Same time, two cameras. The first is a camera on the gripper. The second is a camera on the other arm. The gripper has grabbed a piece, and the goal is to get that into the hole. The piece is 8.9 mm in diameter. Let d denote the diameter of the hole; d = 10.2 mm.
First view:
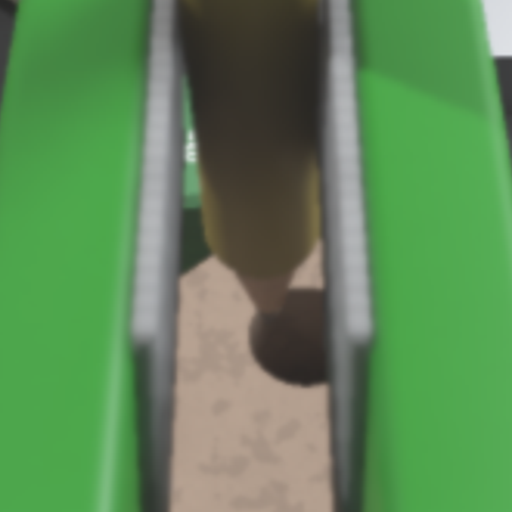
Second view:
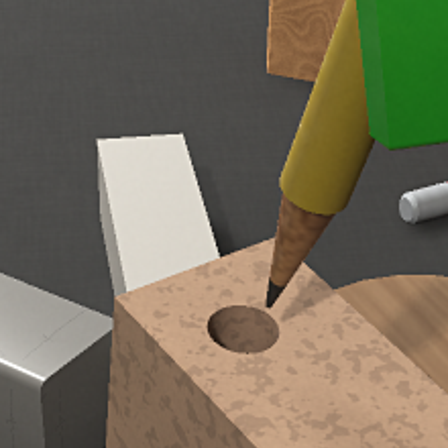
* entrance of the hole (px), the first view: (305,335)
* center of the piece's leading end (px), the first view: (268,319)
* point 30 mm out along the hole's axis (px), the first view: (313,135)
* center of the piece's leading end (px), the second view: (268,306)
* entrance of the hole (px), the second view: (243,329)
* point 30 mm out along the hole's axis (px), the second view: (273,139)
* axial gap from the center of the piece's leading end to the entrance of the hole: 7.2 mm
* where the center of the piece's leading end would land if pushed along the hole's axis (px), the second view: (261,346)
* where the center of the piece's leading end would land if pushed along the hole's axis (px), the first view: (268,362)
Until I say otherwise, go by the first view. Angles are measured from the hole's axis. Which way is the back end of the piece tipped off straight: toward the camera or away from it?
The back end is tipped toward the camera.
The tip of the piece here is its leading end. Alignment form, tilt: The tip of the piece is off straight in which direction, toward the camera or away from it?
The tip is off straight by 9° away from the camera.
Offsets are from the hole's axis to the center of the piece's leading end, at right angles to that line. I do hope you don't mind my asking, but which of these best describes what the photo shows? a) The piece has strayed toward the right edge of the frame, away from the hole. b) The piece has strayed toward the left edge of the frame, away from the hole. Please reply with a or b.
b
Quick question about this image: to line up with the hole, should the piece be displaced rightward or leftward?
It should be displaced rightward.
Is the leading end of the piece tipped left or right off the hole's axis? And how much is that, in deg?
right, 2°
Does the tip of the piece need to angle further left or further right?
Further left
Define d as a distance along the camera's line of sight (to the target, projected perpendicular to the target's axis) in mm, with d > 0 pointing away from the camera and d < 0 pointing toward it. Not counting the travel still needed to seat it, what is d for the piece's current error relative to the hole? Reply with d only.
-2.8
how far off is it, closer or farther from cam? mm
closer, 2.8 mm
